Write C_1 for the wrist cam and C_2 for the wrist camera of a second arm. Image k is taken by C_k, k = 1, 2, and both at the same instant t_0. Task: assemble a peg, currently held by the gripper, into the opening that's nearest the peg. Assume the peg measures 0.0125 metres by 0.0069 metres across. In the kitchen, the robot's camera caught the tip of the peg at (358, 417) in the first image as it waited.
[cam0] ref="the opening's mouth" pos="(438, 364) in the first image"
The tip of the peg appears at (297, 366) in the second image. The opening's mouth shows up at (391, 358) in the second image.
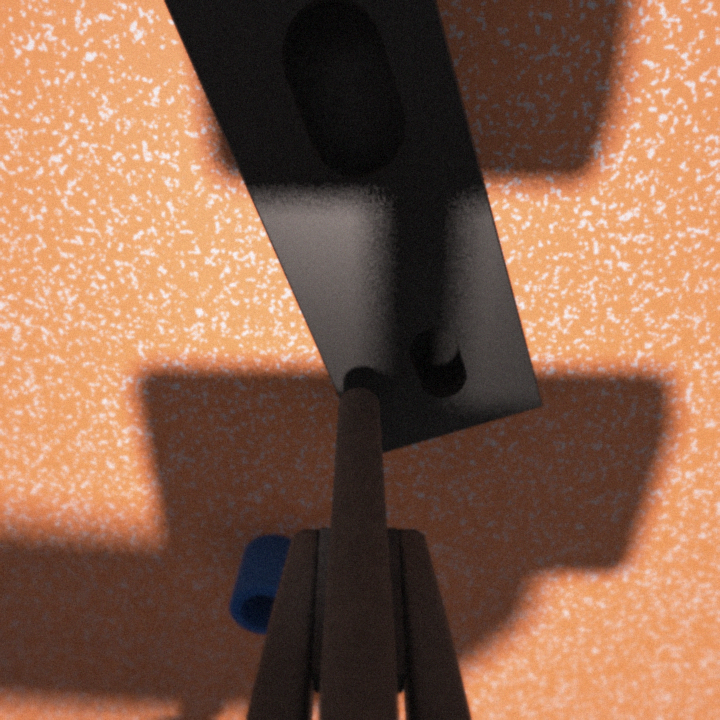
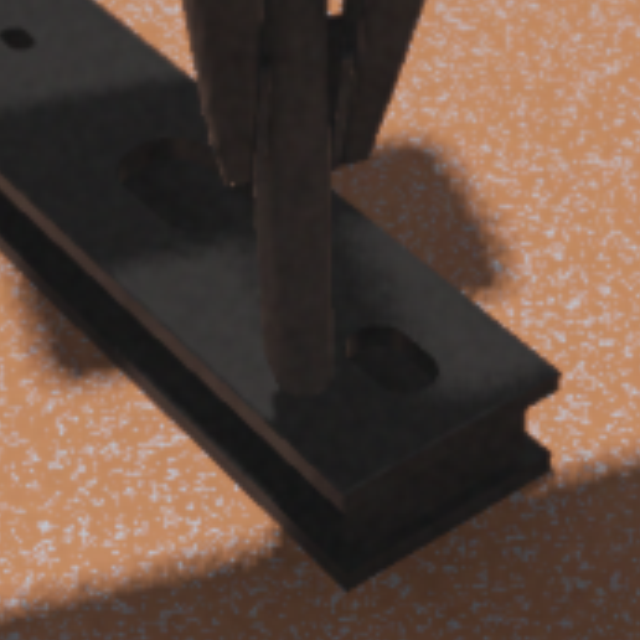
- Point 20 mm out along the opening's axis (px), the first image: (453, 423)
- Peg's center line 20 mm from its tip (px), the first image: (358, 492)
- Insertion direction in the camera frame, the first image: [0.02, -0.43, 0.90]
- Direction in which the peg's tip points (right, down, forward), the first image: [0.00, -0.44, 0.90]
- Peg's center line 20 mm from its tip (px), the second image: (292, 225)
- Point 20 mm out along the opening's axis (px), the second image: (391, 227)
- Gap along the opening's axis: 8.0 mm
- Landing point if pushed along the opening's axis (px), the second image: (300, 415)
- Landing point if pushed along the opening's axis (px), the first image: (359, 394)

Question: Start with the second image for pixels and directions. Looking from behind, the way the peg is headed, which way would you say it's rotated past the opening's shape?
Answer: Clockwise.

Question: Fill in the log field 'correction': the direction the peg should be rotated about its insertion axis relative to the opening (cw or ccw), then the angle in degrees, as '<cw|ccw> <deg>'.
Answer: ccw 20

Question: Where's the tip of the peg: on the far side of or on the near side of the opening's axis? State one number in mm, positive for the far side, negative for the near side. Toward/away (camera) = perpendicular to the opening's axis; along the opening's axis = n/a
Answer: -10.1

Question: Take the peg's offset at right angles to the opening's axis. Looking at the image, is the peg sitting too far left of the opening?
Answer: Yes

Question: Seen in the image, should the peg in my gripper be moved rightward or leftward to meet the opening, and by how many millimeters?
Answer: Rightward, 11.8 mm

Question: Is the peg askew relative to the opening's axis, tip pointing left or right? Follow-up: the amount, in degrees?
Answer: 1° left

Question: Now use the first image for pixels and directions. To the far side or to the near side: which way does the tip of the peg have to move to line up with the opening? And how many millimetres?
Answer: 4.8 mm to the near side

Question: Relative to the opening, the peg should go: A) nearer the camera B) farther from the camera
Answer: A

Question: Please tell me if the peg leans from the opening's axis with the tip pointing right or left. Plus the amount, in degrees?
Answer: 1° left
